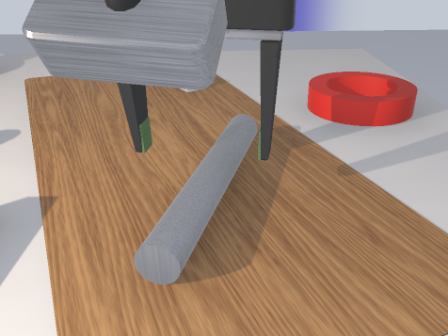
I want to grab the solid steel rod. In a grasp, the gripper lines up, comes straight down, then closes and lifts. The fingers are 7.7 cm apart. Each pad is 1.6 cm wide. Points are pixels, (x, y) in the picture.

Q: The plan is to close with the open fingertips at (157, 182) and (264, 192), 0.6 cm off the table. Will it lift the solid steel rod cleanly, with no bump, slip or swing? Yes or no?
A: Yes
